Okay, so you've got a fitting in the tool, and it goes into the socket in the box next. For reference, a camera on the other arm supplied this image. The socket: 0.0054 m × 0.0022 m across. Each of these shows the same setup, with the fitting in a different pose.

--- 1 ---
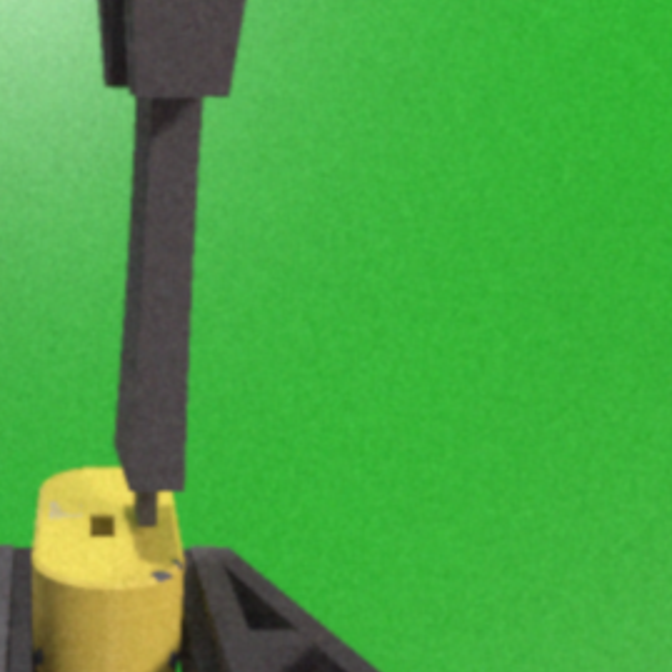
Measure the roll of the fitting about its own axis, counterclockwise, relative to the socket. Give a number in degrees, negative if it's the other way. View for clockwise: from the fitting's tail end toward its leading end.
+5

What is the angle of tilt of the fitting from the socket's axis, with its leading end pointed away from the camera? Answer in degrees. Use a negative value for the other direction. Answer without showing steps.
0
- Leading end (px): (144, 517)

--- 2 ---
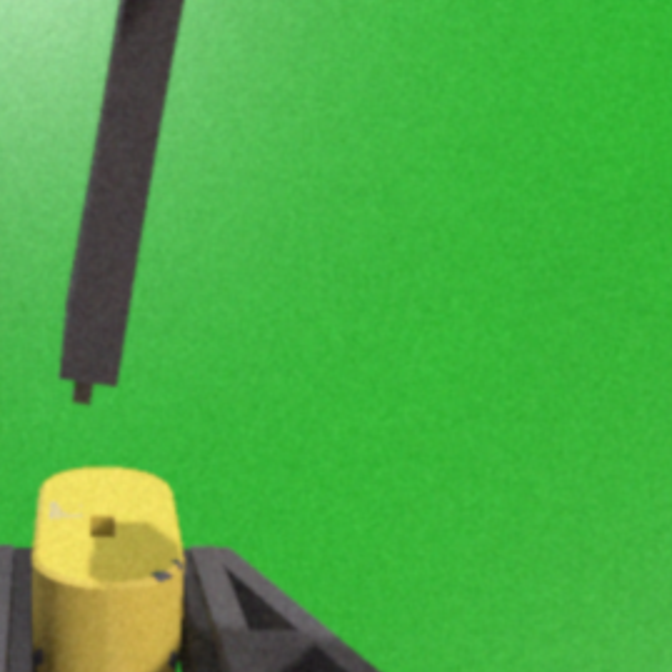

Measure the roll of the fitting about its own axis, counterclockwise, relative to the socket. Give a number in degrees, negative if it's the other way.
0

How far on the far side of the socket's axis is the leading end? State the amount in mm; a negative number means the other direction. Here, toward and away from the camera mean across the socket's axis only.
0

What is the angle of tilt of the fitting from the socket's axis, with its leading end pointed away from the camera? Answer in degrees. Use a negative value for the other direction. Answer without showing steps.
+17
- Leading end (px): (81, 390)

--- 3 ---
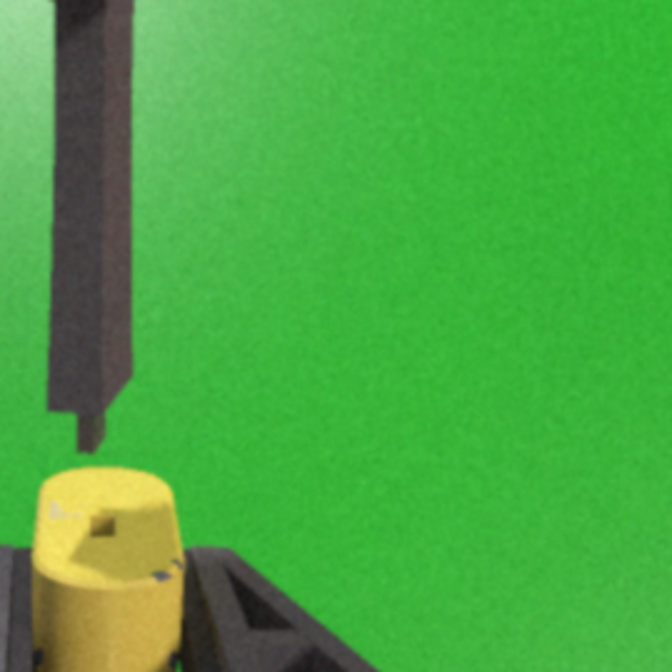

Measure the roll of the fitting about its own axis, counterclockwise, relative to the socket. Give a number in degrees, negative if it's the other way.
-13

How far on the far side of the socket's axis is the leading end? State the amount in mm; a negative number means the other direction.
0

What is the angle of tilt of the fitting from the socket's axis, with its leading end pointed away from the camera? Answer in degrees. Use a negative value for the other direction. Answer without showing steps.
0
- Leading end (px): (91, 446)

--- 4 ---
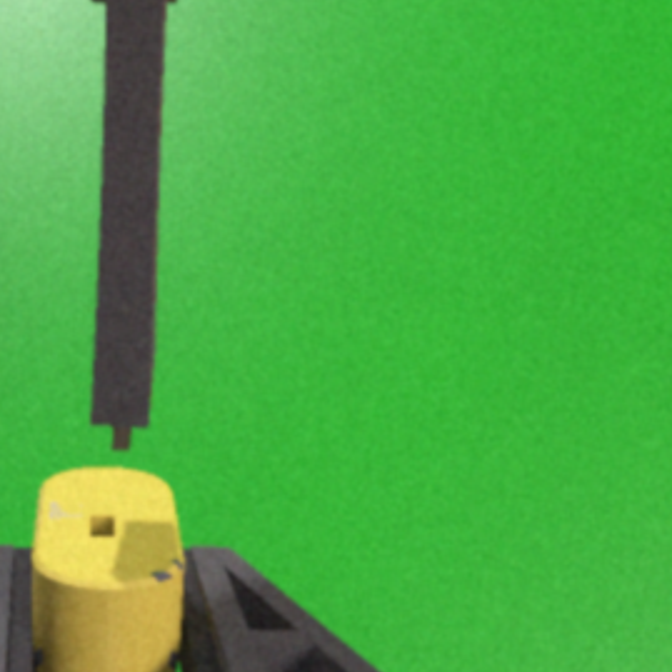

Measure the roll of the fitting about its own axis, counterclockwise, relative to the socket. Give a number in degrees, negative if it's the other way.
-4

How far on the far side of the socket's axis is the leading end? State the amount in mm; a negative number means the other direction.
-1

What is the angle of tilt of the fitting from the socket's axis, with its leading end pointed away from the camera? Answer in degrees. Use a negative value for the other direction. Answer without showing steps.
+13
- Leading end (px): (122, 437)

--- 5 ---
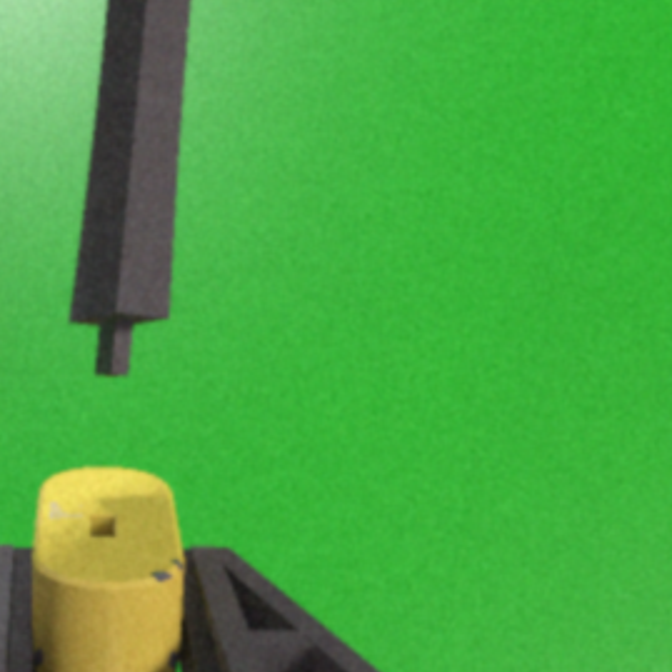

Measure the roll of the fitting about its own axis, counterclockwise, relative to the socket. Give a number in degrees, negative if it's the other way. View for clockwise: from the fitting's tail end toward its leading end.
+18

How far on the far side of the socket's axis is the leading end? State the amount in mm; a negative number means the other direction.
+3

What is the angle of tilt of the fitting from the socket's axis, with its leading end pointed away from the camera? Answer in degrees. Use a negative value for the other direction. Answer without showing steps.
-17
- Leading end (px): (110, 375)

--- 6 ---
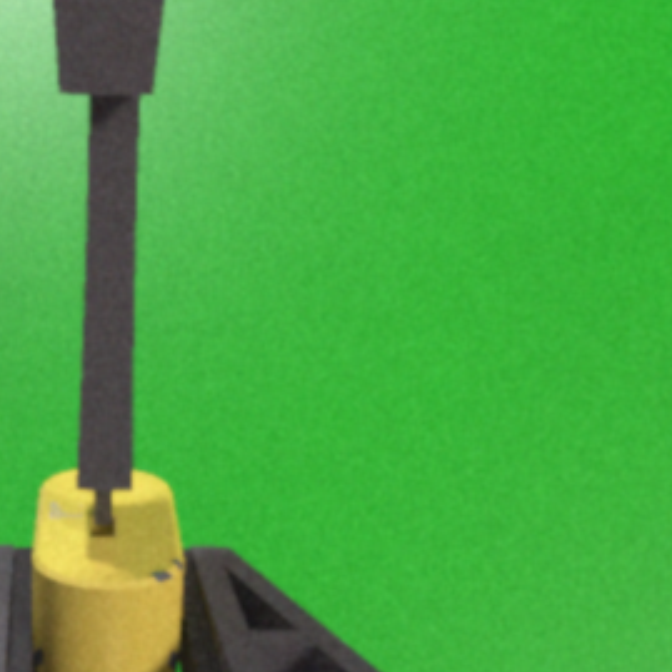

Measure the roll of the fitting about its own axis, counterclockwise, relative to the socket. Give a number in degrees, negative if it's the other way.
0

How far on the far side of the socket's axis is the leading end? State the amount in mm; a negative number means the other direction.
0

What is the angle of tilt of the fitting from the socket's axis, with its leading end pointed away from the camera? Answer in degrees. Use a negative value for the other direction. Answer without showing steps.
0
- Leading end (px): (102, 515)

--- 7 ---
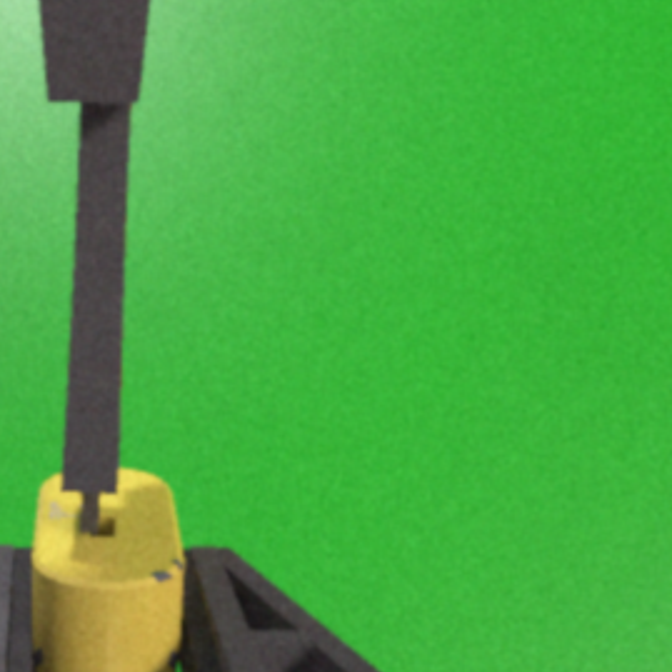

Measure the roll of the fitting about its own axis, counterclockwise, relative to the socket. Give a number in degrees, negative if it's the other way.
-2

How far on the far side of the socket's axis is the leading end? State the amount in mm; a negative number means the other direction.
-1

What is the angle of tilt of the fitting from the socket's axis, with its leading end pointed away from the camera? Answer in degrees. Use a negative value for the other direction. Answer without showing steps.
-5
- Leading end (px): (89, 526)

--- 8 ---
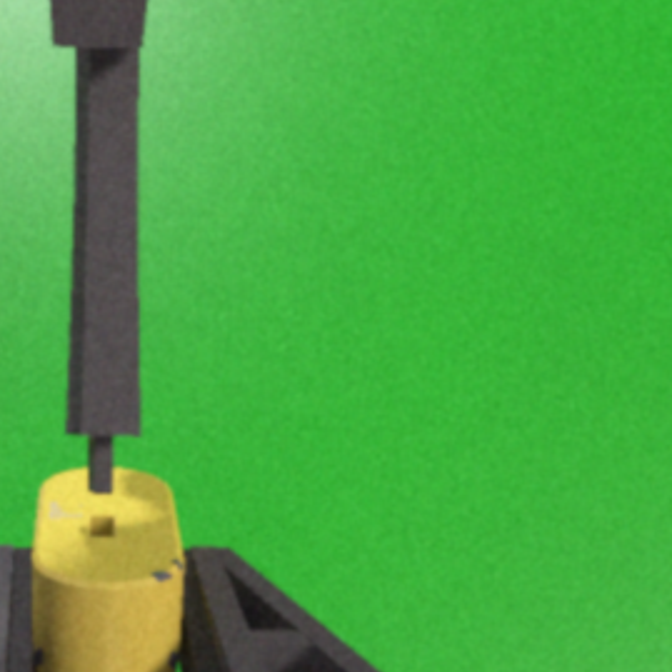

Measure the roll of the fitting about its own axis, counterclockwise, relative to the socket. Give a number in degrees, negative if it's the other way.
+6

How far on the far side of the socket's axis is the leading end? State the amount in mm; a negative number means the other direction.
-6

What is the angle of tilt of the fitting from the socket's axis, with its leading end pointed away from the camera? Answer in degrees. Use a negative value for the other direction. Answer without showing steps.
-16
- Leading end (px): (99, 492)
